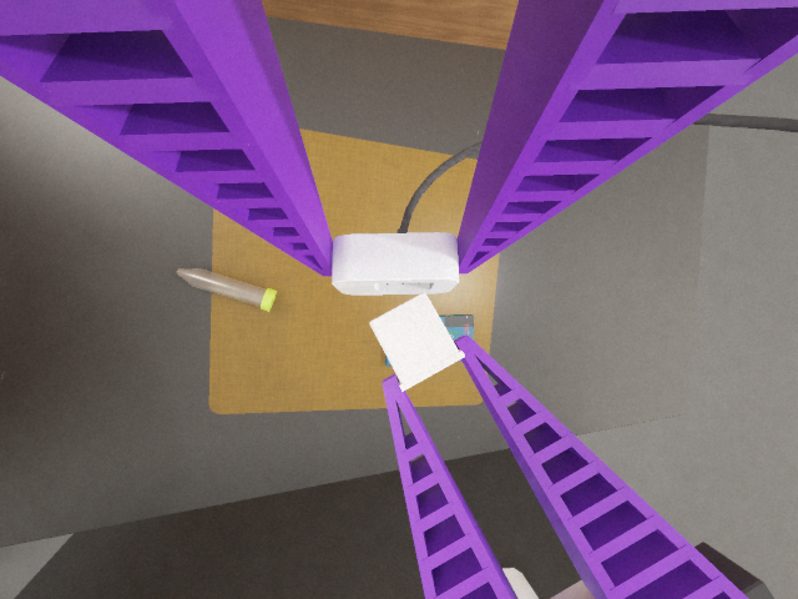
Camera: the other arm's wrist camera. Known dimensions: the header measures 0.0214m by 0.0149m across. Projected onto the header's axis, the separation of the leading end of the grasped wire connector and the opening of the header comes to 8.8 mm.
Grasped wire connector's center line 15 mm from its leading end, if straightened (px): (398, 352)

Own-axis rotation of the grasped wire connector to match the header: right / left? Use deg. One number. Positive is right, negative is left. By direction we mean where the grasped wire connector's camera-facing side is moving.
1
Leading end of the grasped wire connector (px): (397, 308)

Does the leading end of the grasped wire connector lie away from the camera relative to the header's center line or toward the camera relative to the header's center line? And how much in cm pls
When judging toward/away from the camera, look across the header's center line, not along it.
Can't tell exactly from this view: somewhere between 1.10 cm toward and 0.00 cm. A closer look or another angle would help.
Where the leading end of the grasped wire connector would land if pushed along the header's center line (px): (396, 283)
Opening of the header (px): (403, 286)
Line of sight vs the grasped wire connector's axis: 85°

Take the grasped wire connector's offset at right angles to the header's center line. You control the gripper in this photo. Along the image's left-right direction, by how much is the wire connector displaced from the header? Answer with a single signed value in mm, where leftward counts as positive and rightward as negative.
+2.4 mm

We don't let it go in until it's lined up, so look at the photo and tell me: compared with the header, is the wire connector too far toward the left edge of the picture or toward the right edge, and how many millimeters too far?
Toward the left edge, 2.4 mm

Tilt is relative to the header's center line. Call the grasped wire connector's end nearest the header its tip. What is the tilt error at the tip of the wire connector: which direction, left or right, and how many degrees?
Left, 28°

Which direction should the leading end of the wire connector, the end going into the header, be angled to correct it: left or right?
right
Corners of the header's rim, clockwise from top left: (373, 283), (434, 282), (430, 289), (375, 290)

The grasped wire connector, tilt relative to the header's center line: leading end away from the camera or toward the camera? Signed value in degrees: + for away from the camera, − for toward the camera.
-1
